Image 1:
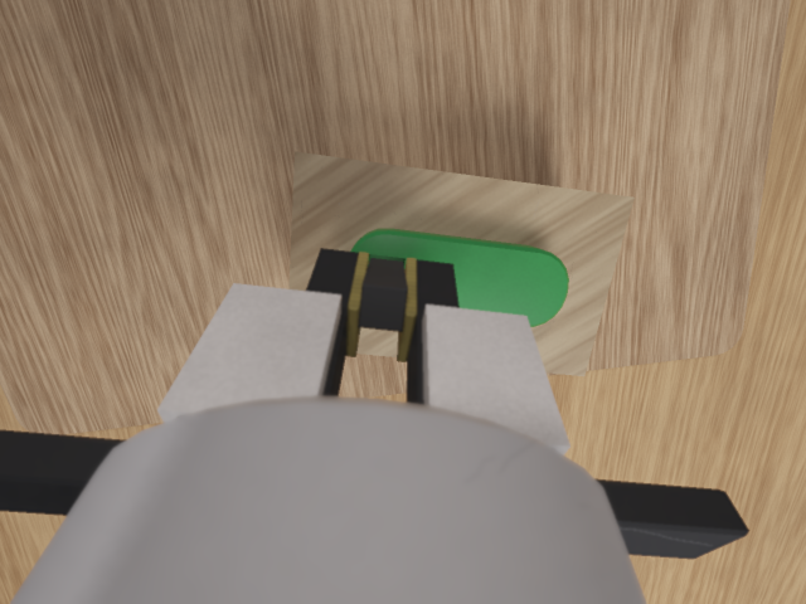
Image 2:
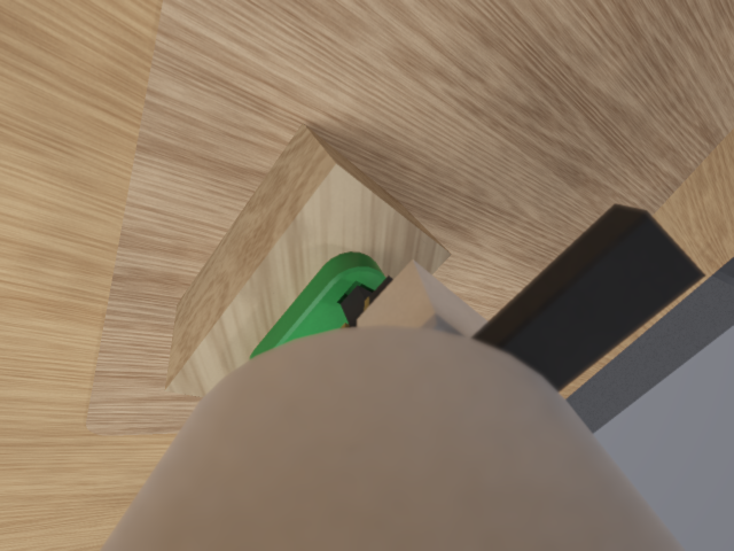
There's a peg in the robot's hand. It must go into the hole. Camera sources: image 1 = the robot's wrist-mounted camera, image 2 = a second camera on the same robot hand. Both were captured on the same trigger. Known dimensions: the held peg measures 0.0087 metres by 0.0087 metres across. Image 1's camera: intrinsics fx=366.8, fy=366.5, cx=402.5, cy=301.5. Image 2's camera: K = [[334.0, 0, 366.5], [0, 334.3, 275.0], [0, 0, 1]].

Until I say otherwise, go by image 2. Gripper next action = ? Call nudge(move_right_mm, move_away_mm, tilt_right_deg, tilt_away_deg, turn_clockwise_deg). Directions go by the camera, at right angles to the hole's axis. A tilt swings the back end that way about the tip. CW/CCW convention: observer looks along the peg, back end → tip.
nudge(0.0, 0.1, 0, 0, 0)
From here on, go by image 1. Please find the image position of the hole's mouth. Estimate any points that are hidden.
(385, 274)
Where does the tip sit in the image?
(385, 275)
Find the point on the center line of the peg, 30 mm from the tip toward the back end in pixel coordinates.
(382, 305)
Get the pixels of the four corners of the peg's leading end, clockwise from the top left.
(370, 257), (402, 261), (399, 292), (367, 288)
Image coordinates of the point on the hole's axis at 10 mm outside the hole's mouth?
(384, 281)
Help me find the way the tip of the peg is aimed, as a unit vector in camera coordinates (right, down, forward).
[-0.03, -0.27, 0.96]
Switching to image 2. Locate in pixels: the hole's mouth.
(357, 297)
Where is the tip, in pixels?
(358, 298)
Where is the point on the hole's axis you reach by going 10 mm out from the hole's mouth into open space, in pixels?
(367, 317)
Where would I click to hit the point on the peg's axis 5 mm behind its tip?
(363, 308)
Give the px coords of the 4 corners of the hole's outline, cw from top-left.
(355, 280), (377, 291), (358, 312), (336, 302)
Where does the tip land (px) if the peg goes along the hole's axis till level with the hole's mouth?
(357, 296)
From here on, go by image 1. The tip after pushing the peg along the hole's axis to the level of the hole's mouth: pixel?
(385, 274)
